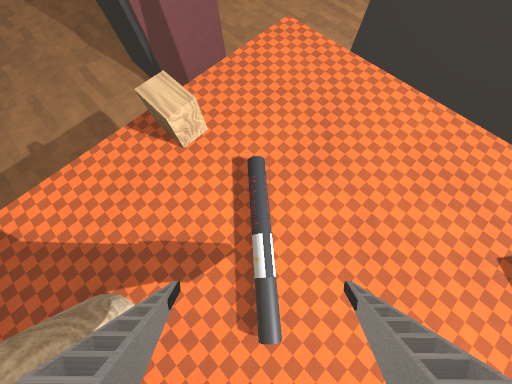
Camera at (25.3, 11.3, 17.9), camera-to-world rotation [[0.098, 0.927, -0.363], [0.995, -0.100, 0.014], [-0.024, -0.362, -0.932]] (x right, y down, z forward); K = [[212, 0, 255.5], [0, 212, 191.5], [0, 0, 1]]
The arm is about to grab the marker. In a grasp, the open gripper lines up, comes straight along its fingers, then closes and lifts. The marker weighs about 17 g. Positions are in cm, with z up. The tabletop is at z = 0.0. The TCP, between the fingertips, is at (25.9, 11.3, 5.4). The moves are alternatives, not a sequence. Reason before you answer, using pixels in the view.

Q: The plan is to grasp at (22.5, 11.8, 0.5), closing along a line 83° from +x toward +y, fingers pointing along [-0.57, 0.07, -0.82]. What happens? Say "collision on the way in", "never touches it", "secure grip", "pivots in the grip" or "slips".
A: Open fingertips: (210, 236) and (318, 237)
Their height above the table: 0.5 cm
Way in: clear.
The fingers overlap it by 1.6 cm from their tips.
Width at the pads: 1.6 cm
Once gripped, the pads press on it about 5° from head-on.
Weight: about 17 g
Center of mass: (262, 237)
The pads can hold that.
Answer: secure grip

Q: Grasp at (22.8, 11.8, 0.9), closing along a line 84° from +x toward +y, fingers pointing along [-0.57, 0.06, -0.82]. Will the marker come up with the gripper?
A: Open fingertips: (209, 240) and (320, 240)
Their height above the table: 0.9 cm
Way in: clear.
The fingers overlap it by 1.1 cm from their tips.
Width at the pads: 1.5 cm
Once gripped, the pads press on it about 5° from head-on.
Weight: about 17 g
Center of mass: (262, 237)
The pads can hold that.
Answer: Yes.

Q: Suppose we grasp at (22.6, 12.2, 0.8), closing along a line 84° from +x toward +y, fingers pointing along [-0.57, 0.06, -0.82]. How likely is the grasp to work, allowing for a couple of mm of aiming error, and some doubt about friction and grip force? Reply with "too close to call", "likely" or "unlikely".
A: Open fingertips: (213, 237) and (323, 237)
Their height above the table: 0.8 cm
Way in: clear.
The fingers overlap it by 1.2 cm from their tips.
Width at the pads: 1.6 cm
Once gripped, the pads press on it about 5° from head-on.
Weight: about 17 g
Center of mass: (262, 237)
The pads can hold that.
Answer: likely
